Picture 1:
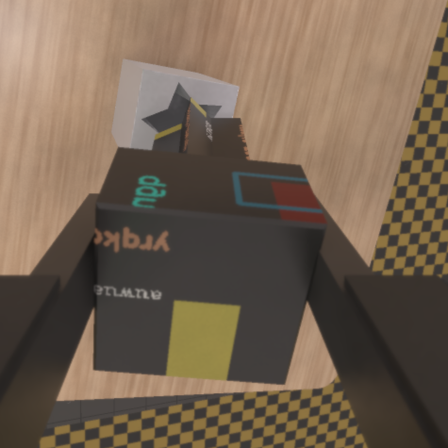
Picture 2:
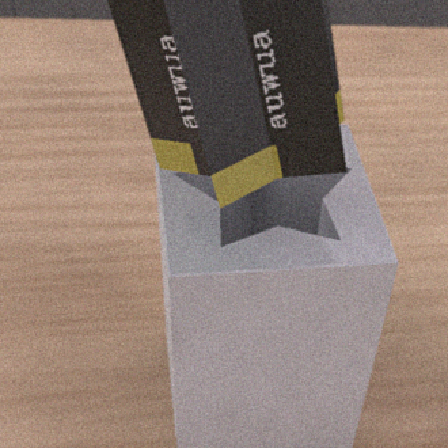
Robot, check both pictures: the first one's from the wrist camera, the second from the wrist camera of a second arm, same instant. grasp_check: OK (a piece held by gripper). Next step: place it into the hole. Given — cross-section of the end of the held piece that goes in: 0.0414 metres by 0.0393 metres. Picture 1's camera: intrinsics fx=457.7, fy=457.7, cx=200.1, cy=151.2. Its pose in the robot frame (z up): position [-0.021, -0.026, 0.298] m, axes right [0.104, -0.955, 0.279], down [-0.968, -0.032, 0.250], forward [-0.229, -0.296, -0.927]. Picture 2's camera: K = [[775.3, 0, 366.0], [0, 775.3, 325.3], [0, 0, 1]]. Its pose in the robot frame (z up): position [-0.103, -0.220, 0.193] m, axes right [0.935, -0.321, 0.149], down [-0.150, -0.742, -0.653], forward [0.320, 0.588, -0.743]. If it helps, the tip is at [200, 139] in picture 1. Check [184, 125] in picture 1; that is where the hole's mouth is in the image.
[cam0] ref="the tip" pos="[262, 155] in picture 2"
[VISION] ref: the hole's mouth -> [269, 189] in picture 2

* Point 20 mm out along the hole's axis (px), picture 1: [194, 134]
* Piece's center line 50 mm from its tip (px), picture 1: [200, 189]
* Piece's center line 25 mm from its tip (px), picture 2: [235, 33]
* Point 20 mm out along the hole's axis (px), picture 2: [274, 114]
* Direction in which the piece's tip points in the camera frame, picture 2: [0.12, 0.78, 0.61]
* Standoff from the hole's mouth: 14 mm
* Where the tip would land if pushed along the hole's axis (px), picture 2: [259, 206]
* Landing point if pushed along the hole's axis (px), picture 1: [192, 132]
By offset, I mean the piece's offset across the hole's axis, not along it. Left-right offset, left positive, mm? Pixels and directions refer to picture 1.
-5 mm
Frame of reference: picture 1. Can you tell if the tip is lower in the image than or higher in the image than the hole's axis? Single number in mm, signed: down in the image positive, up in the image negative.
4
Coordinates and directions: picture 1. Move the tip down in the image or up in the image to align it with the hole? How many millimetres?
Up, 4 mm
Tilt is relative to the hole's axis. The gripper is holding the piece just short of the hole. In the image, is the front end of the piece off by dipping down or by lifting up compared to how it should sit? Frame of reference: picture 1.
up
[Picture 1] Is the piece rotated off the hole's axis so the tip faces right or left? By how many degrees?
Right, 16 deg
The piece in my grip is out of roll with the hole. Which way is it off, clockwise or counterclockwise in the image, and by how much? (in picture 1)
Counterclockwise, by 7°.
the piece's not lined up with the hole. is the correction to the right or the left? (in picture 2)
to the right
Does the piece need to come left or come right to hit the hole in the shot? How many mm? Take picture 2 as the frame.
Right, 2 mm
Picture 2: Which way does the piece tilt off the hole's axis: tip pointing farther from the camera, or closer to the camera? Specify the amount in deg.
Closer, 11 deg
